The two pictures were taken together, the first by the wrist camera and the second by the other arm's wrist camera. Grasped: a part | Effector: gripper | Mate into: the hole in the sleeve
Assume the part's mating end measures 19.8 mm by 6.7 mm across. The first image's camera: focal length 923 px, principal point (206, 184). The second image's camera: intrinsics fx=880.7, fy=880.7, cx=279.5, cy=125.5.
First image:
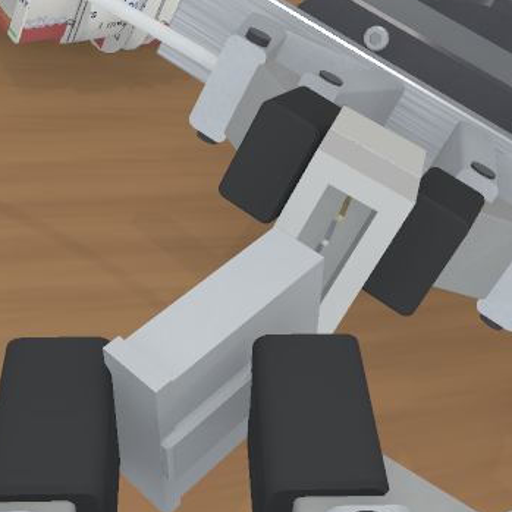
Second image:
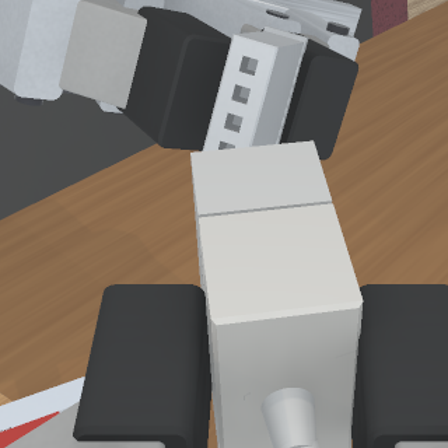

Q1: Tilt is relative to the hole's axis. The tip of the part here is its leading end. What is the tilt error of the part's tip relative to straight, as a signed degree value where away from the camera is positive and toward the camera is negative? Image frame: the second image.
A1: -32°
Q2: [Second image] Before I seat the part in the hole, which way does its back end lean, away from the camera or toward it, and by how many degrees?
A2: Away from the camera, by 32 degrees.
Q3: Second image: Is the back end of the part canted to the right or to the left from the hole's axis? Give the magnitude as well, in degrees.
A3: 15° right
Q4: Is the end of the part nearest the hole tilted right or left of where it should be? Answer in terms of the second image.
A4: left
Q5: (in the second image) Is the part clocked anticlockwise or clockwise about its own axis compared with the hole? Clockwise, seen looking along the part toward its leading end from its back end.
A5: anticlockwise
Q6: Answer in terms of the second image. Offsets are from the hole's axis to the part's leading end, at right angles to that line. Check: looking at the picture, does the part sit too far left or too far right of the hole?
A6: Too far right
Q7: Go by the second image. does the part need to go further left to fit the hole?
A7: yes
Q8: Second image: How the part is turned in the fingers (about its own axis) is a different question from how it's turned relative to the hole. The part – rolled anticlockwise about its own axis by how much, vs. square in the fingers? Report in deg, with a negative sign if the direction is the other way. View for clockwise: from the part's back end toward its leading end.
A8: 2
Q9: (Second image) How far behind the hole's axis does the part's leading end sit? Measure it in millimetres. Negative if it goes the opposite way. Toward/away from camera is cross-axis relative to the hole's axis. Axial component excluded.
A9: -3.7
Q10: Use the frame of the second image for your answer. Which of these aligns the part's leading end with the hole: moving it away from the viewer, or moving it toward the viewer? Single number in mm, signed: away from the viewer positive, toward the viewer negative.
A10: 3.7
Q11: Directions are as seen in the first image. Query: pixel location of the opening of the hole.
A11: (316, 259)
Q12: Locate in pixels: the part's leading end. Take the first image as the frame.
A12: (296, 303)
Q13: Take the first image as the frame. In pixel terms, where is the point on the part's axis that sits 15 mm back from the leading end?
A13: (201, 382)
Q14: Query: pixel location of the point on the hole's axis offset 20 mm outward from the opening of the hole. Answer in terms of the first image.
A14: (287, 325)
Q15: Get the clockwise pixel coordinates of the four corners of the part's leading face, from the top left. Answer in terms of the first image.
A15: (277, 224), (326, 255), (314, 374), (271, 343)
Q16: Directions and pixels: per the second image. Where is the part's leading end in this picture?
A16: (237, 108)
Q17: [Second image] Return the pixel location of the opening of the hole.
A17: (254, 233)
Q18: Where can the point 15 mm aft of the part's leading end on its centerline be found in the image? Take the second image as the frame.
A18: (259, 98)
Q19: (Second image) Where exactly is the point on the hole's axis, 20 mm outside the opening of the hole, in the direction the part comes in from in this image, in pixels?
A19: (235, 137)
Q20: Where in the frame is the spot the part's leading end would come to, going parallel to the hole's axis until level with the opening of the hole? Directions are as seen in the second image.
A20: (257, 210)
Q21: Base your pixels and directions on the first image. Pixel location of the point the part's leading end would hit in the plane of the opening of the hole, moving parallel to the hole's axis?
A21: (326, 234)
